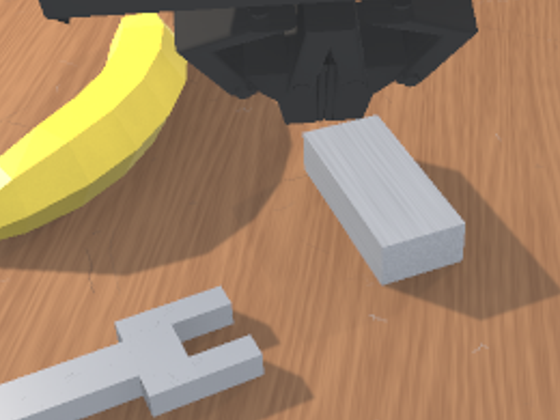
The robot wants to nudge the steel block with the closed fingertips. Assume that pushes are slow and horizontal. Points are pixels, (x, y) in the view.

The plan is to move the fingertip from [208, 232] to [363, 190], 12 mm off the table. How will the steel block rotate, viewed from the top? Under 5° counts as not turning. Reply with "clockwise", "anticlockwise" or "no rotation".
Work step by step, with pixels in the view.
In the view, it goes mostly right.
The center of mass is at [379, 194]. Projected to the push's height, it's at [379, 186].
The push's line passes through the center of mass.
Pushing right, through the center of mass, slides it with almost no turn.
Answer: no rotation
